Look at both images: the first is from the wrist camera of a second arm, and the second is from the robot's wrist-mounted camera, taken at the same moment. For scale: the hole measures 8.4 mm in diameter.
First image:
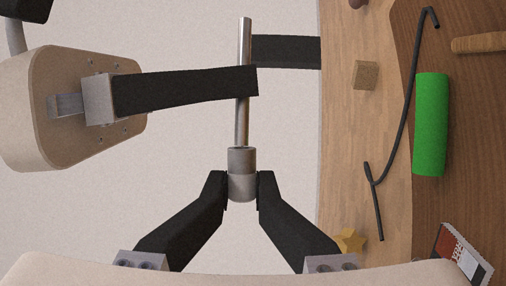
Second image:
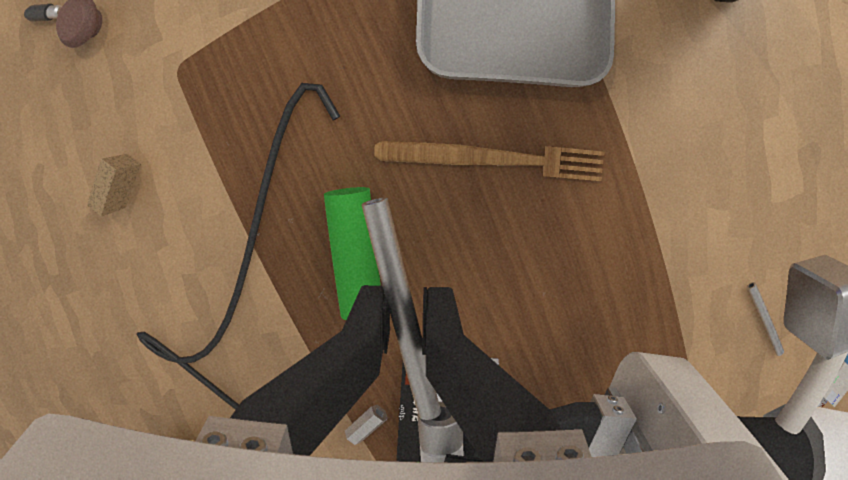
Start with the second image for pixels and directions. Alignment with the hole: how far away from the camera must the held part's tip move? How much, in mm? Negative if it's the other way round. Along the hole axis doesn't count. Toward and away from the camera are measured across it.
0

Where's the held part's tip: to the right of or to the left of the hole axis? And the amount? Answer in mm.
left, 3 mm

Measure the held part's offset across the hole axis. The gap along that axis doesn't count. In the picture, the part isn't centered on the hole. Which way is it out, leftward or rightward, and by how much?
Leftward, 3 mm

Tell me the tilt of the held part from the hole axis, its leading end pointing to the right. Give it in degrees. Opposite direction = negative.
9

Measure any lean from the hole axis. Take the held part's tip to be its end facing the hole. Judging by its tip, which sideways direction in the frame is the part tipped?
Right

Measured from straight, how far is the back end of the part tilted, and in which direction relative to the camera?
2°, away from the camera

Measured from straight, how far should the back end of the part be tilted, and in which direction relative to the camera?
2°, toward the camera
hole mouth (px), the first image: (241, 147)
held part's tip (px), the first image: (241, 145)
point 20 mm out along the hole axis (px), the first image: (241, 110)
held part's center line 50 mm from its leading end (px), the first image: (243, 57)
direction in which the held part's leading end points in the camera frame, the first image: [-0.02, 1.00, -0.04]
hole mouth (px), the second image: (439, 413)
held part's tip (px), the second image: (429, 412)
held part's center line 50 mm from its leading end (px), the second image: (394, 278)
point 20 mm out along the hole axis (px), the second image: (437, 364)
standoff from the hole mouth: 1 mm
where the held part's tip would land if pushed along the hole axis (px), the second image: (429, 414)
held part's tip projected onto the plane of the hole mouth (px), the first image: (241, 147)
